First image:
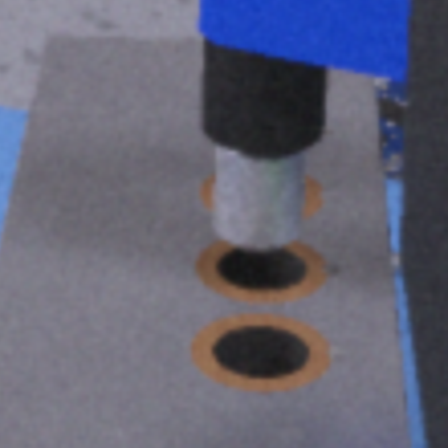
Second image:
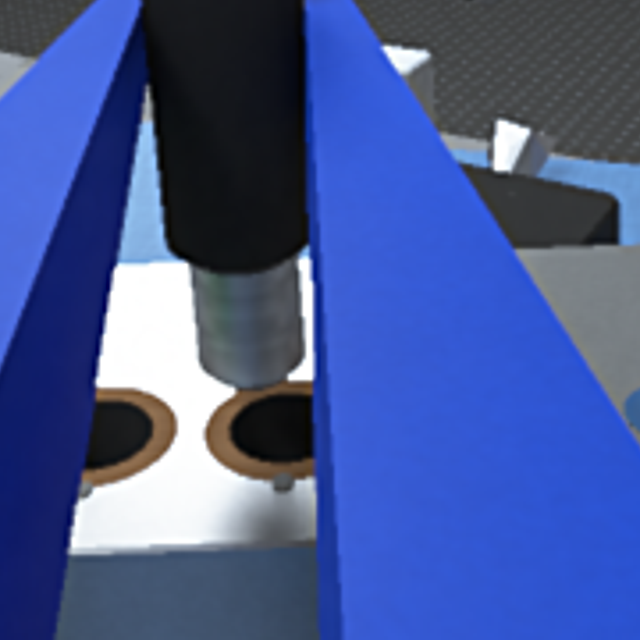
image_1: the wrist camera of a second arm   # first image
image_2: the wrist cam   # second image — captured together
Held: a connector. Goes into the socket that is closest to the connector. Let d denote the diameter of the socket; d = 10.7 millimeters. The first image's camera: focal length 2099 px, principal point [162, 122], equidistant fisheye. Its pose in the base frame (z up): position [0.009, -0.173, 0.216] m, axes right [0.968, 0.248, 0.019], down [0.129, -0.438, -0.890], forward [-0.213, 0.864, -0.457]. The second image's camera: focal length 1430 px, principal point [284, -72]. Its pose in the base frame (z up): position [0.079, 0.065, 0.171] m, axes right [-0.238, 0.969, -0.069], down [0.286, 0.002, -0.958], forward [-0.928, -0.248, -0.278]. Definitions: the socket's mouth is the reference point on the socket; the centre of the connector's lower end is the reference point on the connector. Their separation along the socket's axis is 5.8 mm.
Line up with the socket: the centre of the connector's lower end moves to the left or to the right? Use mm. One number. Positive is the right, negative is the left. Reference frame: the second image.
+2.6

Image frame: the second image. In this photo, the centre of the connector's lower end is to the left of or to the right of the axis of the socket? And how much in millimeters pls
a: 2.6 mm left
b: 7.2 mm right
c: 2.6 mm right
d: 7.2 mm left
a

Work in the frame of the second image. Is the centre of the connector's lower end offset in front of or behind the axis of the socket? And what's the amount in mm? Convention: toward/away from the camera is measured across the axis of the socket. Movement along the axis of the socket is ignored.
behind, 1.0 mm
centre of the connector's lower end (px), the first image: [257, 236]
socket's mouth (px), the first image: [262, 268]
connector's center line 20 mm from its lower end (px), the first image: [265, 78]
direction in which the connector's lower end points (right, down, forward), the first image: [-0.02, 0.89, 0.46]
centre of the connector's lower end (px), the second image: [253, 368]
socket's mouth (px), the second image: [286, 427]
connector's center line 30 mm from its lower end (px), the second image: [226, 63]
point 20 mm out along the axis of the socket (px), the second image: [270, 231]
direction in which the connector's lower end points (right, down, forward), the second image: [0.07, 0.96, 0.28]
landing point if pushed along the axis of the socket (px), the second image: [257, 423]
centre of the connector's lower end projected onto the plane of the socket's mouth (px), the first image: [255, 280]
